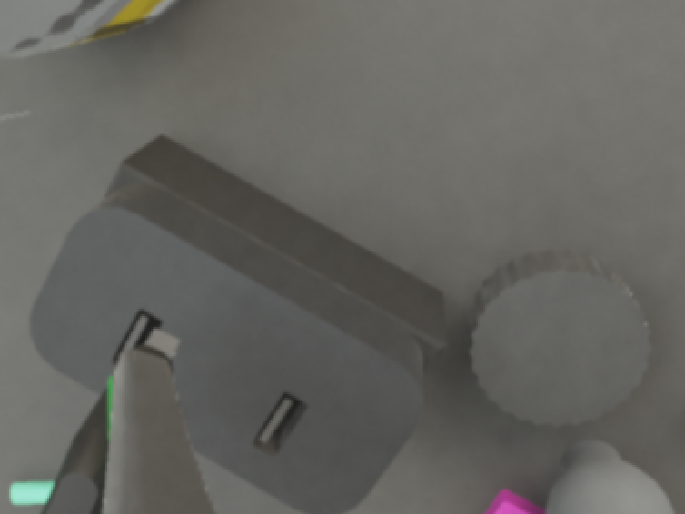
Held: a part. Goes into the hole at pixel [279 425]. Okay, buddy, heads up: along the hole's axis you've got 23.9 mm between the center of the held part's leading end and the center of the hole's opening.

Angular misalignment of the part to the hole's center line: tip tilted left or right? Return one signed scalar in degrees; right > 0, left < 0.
-1
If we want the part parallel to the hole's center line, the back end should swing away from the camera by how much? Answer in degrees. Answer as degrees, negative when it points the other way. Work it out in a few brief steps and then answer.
Tip at (153, 365)
30 mm back along its center line: (100, 457)
If it were straight, that would be at (99, 447)
The difference has a component of 8.4 px away from the camera
At about 6.68 px/mm, that's 8.4 / 6.68 = 1.3 mm
Its back end leans asin(1.3 / 30) = 2° that way, so its tip points towards the camera
Answer: -2
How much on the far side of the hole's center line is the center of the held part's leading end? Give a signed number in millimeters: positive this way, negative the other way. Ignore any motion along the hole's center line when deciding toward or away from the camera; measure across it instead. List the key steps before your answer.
Tip at (153, 365), hole at (279, 425)
Gap along the axis ≈ 23.9 mm
Pushed straight in, it lands at (185, 317)
Its miss has a component of 59.9 px towards the camera
Scale that way ≈ 5.18 px/mm
Offset = 59.9 / 5.18 = 11.6 mm
Answer: -11.6
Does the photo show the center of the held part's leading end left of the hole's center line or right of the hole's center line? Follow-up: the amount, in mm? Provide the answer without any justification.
Left, 23.0 mm
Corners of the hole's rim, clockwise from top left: (284, 391), (309, 405), (274, 458), (250, 444)
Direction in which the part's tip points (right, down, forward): [0.27, -0.39, 0.88]
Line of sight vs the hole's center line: 25°
